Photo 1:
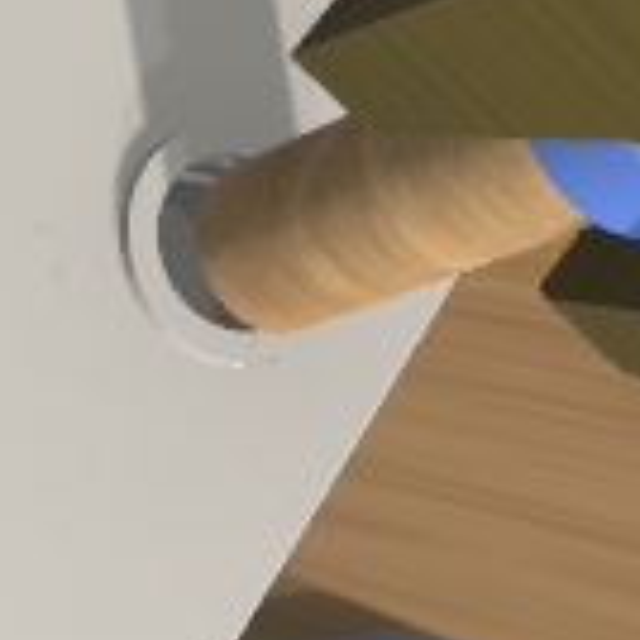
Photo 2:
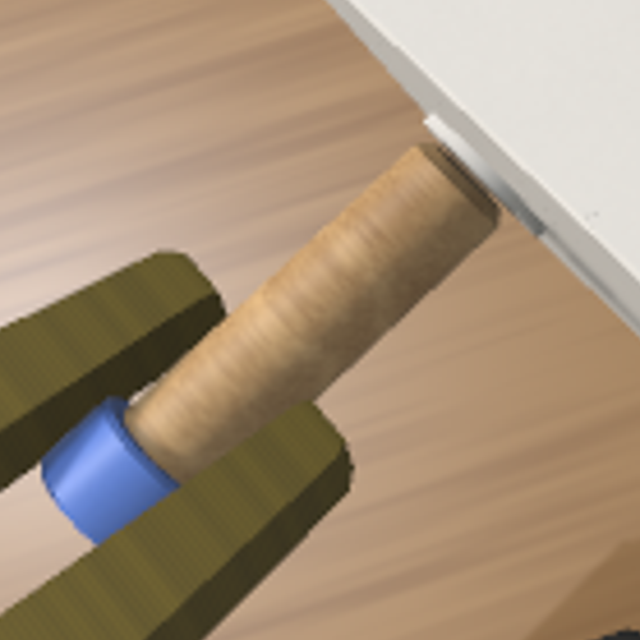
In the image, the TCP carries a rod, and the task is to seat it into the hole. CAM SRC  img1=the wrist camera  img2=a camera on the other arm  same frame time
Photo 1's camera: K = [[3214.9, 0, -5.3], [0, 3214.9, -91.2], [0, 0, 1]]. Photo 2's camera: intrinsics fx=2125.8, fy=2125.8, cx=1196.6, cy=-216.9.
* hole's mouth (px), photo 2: (480, 180)
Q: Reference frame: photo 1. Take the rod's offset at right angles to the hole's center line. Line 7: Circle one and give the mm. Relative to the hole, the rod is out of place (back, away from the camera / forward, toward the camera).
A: Back, away from the camera, 1 mm
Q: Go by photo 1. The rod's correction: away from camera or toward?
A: Toward the camera.
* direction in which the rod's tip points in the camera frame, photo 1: [-0.50, 0.31, 0.81]
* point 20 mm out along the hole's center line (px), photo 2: (299, 348)
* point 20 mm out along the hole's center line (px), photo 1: (417, 171)
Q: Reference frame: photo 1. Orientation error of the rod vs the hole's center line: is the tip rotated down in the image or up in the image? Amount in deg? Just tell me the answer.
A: down, 0.6°
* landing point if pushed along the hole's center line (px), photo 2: (472, 172)
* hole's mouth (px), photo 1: (236, 242)
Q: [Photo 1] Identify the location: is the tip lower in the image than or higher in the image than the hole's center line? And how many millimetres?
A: lower, 1 mm
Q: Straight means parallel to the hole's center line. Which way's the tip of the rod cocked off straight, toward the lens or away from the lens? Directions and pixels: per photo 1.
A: Toward
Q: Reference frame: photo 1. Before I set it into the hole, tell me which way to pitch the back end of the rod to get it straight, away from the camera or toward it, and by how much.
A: Toward the camera by 4.9°
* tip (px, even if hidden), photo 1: (259, 250)
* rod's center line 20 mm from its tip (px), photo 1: (465, 168)
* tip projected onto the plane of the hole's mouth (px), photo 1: (255, 252)
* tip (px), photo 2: (467, 176)
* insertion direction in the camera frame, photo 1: [-0.43, 0.28, 0.86]
